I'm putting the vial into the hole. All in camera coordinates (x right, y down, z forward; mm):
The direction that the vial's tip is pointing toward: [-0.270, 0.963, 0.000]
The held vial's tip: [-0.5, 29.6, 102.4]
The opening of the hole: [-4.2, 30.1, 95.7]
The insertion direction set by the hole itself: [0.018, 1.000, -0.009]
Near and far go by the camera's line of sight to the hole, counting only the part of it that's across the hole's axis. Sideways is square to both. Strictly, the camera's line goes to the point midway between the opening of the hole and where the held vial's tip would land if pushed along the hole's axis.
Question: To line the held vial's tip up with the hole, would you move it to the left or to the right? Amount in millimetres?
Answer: Left, 3.9 mm

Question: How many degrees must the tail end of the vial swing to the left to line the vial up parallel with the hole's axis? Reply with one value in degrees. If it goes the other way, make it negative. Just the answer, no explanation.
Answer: 17

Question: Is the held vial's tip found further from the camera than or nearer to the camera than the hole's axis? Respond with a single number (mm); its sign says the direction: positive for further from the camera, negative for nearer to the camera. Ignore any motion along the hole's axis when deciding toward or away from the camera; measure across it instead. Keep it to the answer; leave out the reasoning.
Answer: 6.7

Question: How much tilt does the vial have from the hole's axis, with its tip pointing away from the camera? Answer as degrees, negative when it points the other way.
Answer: 1
